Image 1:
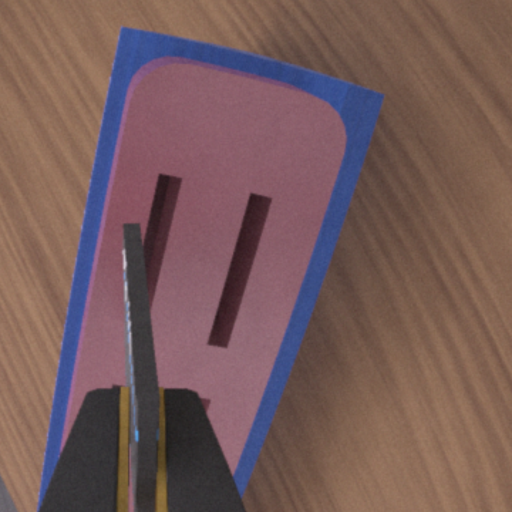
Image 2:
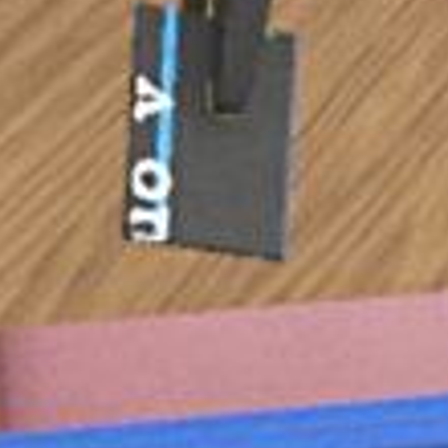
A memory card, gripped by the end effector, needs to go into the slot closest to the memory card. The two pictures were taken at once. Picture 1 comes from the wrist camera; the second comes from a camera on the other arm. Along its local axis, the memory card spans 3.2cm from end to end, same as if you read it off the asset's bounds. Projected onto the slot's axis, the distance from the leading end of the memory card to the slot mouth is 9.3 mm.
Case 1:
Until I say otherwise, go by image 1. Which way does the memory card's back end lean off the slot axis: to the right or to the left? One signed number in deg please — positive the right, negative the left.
0
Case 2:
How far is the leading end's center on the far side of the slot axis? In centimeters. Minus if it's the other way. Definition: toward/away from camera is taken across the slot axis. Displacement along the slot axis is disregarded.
0.23
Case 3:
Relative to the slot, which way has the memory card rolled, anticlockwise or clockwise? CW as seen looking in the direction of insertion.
anticlockwise
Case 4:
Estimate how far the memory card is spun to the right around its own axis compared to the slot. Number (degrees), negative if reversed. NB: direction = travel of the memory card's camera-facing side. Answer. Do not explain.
-12
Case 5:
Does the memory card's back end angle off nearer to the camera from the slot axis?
no
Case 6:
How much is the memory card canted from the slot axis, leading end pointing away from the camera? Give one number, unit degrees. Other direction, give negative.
-10
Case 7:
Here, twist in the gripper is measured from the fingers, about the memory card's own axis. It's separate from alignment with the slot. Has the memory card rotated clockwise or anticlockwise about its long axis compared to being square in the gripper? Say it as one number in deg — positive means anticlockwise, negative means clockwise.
0
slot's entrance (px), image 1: (151, 257)
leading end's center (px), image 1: (131, 301)
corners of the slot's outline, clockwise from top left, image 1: (158, 173), (182, 177), (145, 334), (123, 330)
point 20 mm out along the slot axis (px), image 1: (160, 318)
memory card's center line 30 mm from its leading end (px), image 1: (145, 471)
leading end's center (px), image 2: (205, 249)
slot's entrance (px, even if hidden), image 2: (186, 321)
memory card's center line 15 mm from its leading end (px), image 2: (211, 142)
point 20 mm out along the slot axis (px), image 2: (172, 178)
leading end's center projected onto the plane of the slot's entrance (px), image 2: (211, 316)
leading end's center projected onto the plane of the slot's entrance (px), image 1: (130, 274)
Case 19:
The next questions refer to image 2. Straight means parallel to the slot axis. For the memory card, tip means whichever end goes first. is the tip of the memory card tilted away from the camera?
no
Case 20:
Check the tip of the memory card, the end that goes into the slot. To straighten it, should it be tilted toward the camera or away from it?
Away from it
